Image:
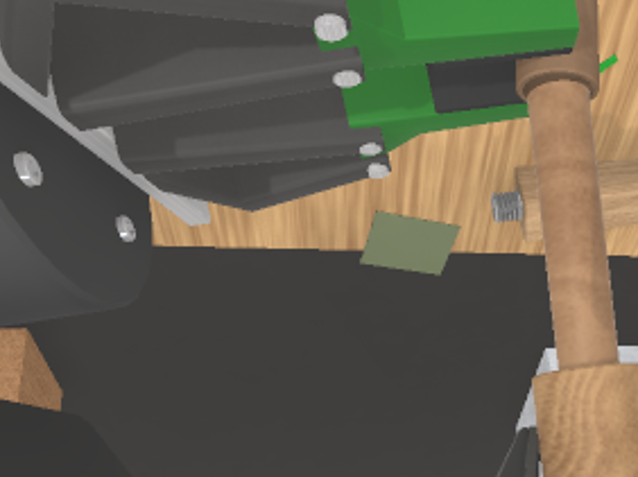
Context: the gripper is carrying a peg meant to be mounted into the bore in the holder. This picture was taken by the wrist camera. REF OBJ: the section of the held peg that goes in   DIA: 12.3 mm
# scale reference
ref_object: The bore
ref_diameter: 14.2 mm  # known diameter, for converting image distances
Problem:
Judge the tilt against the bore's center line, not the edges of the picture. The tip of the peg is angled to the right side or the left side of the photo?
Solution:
It is angled to the left side.
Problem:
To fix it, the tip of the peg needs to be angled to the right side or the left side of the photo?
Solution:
It needs to be angled to the right side.
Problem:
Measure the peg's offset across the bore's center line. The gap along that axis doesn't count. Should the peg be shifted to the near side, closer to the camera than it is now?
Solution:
No
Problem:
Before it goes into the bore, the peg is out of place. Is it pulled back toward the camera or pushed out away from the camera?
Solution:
Pulled back
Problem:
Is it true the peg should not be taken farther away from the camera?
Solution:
No
